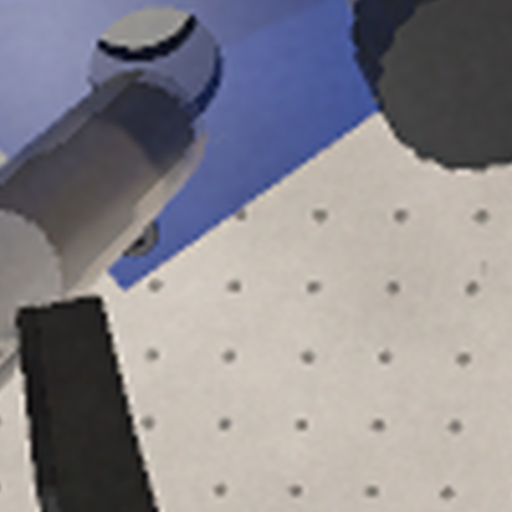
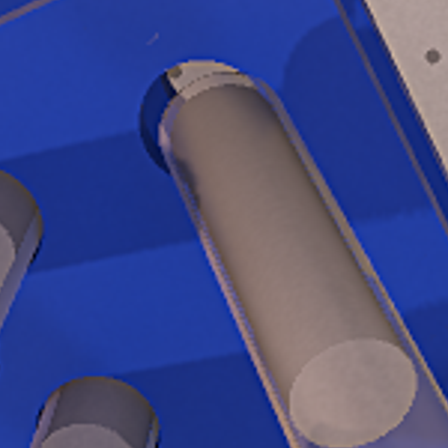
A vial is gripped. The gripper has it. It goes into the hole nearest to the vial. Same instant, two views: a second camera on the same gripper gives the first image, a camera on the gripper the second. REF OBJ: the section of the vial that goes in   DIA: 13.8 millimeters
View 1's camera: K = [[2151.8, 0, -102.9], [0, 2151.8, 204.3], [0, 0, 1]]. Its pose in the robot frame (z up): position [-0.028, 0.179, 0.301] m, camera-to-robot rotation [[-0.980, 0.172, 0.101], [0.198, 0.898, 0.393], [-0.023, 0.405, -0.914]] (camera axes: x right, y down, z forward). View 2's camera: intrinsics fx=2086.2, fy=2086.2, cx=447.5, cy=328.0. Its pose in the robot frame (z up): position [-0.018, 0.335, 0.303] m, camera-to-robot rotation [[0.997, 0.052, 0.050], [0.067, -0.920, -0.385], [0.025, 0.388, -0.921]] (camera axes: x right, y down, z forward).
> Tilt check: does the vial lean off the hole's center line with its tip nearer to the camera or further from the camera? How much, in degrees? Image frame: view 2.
nearer, 6°

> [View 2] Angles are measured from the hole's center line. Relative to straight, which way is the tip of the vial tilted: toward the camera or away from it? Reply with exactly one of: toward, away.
toward

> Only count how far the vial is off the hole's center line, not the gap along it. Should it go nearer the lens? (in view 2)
No

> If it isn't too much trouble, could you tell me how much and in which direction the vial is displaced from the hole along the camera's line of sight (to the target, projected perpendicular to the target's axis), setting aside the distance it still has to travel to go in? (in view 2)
3.4 mm toward the camera

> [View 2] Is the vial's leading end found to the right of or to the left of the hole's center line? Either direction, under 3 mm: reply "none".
none

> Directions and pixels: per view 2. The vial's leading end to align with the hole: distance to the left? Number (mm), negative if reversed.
+1.8

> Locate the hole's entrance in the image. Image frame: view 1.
(155, 70)

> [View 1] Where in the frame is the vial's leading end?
(144, 131)

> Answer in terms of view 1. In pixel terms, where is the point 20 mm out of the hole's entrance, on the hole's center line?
(172, 138)

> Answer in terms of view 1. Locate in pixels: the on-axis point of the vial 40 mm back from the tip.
(33, 238)

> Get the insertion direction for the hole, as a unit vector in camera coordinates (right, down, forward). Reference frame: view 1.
[0.02, -0.40, 0.91]

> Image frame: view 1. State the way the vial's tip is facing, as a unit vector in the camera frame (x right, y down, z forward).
[0.35, -0.27, 0.89]

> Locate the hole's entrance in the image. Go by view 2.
(204, 123)

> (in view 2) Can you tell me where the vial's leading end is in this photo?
(220, 125)

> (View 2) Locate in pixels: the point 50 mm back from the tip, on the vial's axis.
(350, 389)

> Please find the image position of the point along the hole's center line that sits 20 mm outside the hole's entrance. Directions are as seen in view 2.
(188, 181)

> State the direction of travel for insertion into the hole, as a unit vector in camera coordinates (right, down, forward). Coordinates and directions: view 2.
[-0.03, -0.39, 0.92]

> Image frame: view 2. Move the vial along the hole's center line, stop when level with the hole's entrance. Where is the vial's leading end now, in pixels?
(227, 100)

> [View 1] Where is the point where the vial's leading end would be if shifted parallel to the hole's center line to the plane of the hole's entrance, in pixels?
(137, 98)
